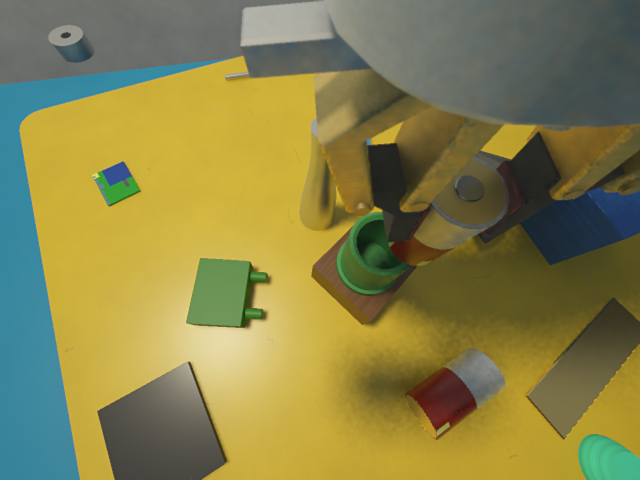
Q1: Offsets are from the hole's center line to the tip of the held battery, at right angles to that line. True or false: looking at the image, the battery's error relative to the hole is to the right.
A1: True
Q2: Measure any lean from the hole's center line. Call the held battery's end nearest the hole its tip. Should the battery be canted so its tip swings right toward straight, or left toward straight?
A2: Left
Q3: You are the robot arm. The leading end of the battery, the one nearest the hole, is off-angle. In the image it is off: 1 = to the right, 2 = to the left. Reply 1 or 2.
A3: 1
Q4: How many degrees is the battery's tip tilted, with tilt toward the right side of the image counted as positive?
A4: 3°
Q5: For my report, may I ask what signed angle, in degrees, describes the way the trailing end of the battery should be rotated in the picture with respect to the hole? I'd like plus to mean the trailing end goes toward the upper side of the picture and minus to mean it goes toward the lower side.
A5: +4°
